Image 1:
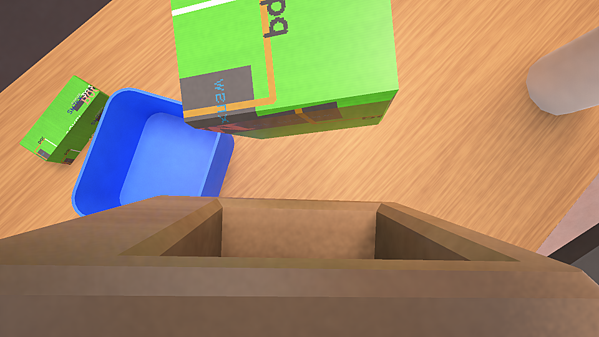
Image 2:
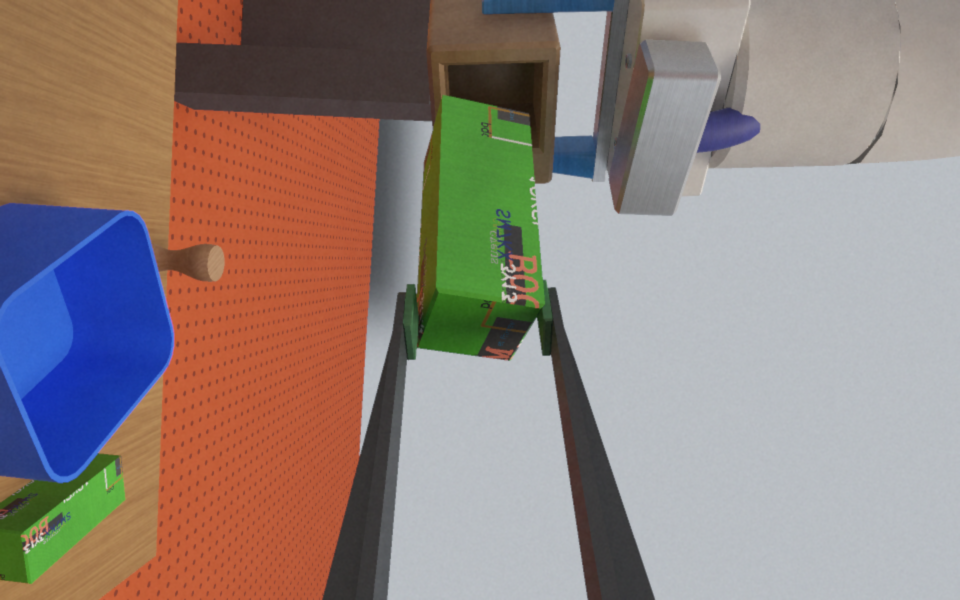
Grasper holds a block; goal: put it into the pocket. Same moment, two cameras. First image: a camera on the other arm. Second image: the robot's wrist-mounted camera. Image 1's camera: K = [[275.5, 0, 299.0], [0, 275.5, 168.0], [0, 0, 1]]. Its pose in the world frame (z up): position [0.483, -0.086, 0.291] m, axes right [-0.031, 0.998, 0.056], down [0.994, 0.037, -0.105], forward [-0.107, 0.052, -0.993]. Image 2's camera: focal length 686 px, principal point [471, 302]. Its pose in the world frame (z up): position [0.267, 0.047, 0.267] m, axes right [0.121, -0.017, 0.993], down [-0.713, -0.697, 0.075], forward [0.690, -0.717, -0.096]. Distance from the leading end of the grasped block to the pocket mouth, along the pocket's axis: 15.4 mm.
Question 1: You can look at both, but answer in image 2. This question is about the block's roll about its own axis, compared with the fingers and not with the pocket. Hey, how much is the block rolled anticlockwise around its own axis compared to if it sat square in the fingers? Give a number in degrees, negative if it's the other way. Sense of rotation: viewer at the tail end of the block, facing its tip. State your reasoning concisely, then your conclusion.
Across its tip, its midline runs from [435, 128] to [512, 144]
Square in the fingers, that would run from [434, 137] to [514, 135]
So it's rolled about 16° clockwise
Final answer: -16
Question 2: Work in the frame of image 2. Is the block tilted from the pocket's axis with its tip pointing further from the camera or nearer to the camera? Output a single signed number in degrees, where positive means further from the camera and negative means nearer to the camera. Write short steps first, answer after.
If it were straight, the block would be seen about 32° from end-on
It's seen about 40° from end-on
Its tail end leans 40 - 32 = 8° further from the camera, so its tip points nearer to the camera
Final answer: -8
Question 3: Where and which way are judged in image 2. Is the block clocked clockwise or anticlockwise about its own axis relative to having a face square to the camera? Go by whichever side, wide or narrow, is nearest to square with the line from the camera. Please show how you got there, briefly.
Across its tip, its midline runs from [435, 128] to [512, 144]
Square to the camera, that would run from [434, 137] to [514, 136]
So it's rolled about 16° clockwise
Final answer: Clockwise
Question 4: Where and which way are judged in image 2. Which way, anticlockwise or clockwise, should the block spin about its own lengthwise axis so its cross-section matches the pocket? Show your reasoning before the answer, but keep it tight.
Across its tip, its midline runs from [435, 128] to [512, 144]
Matched to the pocket, that would run from [434, 137] to [514, 135]
So it's rolled about 17° clockwise
Final answer: Anticlockwise
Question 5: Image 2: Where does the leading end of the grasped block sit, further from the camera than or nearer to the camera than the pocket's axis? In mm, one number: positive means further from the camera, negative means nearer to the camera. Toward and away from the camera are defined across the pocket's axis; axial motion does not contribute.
0.4
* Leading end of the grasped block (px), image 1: [305, 126]
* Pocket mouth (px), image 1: [308, 217]
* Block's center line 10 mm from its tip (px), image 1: [299, 71]
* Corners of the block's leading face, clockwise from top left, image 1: [194, 128], [390, 100], [378, 124], [261, 139]
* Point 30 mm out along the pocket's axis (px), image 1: [316, 27]
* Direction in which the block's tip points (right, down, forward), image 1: [0.10, 0.99, 0.02]
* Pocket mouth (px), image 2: [494, 110]
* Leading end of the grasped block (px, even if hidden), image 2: [474, 136]
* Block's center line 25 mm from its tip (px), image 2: [475, 188]
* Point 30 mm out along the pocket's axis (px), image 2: [497, 158]
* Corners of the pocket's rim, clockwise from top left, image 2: [443, 67], [543, 64], [539, 150], [449, 152]
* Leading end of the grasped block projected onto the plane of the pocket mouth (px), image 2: [474, 113]
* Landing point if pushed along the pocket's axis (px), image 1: [301, 209]
